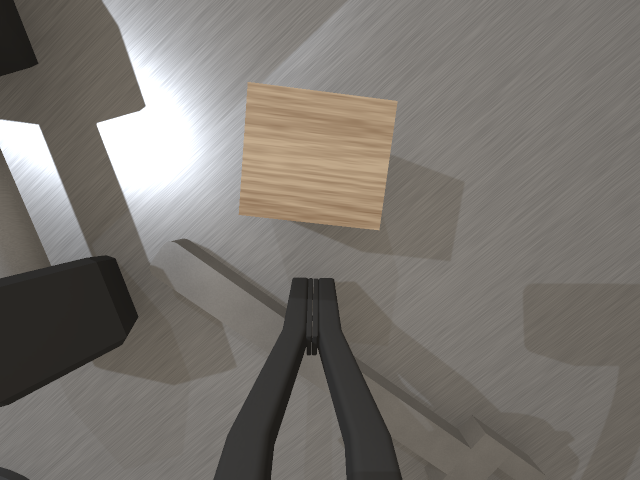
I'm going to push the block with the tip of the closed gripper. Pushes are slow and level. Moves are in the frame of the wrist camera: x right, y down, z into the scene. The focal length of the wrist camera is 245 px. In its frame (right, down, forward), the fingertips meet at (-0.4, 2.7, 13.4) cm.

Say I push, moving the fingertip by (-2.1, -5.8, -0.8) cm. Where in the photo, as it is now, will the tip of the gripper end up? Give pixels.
(272, 179)

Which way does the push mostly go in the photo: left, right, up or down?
up

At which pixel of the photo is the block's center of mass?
(316, 171)

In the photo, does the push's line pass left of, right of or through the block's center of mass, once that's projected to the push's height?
Left of it

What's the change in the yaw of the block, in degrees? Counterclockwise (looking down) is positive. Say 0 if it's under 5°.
-35

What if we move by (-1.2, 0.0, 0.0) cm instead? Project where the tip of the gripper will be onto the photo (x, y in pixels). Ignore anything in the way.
(292, 289)

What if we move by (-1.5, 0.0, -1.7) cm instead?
(281, 296)
